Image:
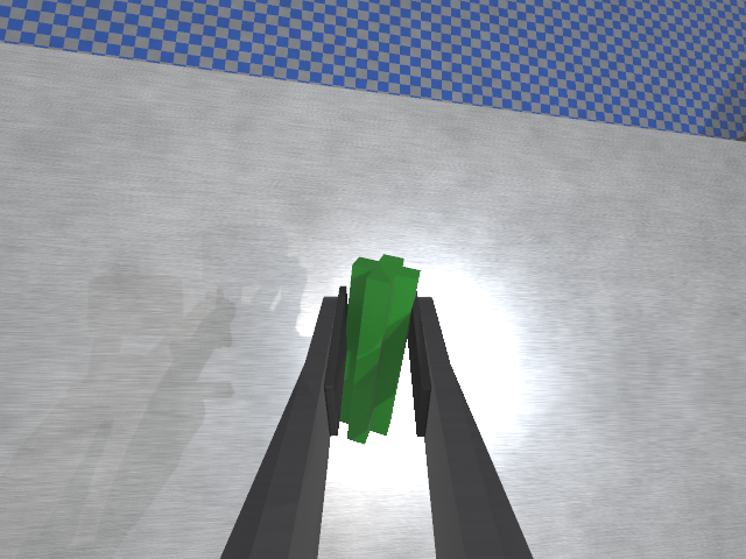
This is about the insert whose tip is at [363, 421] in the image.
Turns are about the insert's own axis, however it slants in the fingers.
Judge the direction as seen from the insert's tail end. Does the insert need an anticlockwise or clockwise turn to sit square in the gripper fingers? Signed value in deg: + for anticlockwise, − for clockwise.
15
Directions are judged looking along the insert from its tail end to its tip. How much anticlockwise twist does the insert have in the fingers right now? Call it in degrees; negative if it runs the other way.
-15
